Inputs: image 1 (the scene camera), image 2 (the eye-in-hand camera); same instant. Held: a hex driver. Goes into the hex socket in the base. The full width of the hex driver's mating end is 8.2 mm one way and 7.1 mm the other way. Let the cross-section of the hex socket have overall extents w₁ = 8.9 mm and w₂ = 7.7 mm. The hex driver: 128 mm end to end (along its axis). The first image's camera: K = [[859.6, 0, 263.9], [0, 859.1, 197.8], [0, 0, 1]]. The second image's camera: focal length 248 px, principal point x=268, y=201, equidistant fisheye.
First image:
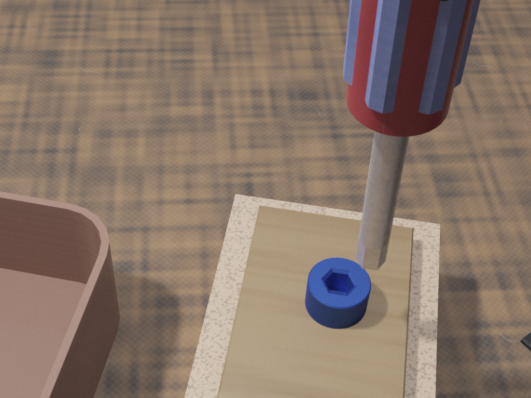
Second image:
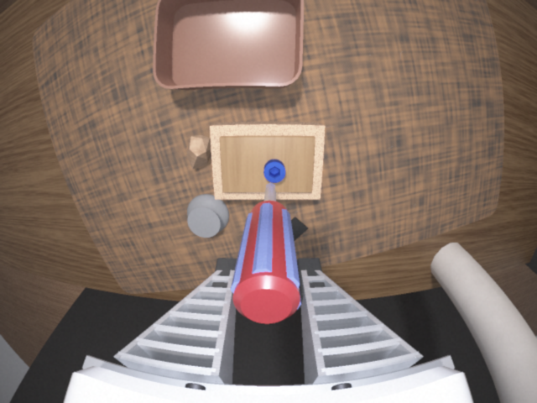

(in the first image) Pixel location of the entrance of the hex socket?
x=339, y=281

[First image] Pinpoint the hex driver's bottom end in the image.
x=370, y=260

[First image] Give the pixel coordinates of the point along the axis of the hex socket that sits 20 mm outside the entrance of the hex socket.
x=347, y=238

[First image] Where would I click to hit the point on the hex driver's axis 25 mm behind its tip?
x=380, y=200

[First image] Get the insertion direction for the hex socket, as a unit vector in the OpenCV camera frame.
[-0.04, 0.67, 0.74]

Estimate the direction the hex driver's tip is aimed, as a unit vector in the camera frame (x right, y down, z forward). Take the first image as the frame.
[-0.01, 0.66, 0.75]

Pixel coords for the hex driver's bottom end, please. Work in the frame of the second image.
x=270, y=187

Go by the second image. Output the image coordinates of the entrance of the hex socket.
x=274, y=172

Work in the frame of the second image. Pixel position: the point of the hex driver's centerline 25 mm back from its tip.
x=270, y=198

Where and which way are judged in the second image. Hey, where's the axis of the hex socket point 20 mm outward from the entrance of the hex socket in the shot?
x=275, y=179

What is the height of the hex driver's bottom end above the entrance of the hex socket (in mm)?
16.3

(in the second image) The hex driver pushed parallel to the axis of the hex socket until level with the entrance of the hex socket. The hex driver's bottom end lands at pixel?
x=270, y=180

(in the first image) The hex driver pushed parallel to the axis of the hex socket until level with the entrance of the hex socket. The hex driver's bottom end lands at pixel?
x=362, y=295

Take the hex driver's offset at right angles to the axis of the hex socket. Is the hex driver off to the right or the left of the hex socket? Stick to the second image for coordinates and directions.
It's off to the left.

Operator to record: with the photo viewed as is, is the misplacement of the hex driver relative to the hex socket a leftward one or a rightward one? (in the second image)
Leftward

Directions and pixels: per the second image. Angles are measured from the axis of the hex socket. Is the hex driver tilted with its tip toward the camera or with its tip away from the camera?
It's tilted 2° with its tip away from the camera.

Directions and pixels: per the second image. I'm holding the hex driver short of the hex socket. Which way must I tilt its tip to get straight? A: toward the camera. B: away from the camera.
A

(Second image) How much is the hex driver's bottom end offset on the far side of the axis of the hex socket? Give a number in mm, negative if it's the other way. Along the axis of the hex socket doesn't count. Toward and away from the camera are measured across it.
7.0

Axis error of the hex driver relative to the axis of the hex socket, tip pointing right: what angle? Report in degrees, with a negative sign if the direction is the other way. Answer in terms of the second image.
1

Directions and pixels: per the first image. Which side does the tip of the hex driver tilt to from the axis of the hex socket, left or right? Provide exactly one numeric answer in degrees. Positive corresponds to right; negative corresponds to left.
2

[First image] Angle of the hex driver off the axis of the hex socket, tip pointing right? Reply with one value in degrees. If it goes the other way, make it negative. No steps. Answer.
2
